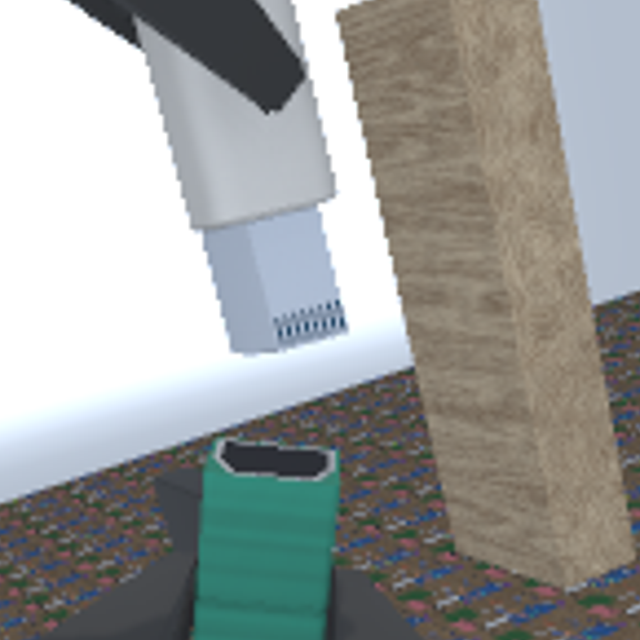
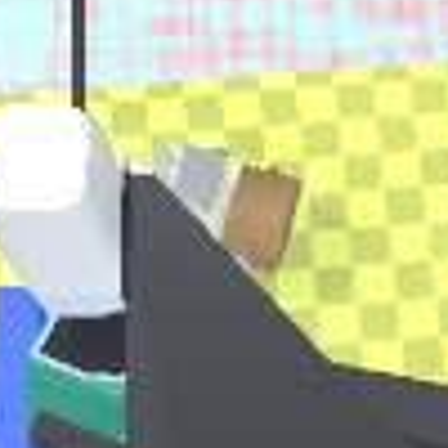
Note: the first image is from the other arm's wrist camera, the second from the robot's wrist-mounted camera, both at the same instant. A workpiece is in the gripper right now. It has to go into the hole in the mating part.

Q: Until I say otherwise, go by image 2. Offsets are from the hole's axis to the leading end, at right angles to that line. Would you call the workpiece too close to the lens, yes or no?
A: No
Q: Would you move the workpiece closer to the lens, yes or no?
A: Yes
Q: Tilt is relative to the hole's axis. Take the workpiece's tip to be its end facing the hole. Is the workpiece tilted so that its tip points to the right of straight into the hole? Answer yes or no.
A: yes
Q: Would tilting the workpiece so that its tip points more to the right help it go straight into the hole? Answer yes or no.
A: no
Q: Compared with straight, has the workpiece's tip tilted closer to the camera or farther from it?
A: Farther from the camera.
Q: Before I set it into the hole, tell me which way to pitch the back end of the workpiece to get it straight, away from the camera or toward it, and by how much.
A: Away from the camera by 17°
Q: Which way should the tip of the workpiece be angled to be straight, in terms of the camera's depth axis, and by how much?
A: Toward the camera, 17°
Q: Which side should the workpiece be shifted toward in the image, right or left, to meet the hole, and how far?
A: Right, 1.2 mm
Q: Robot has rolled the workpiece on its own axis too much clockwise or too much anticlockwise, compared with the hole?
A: anticlockwise
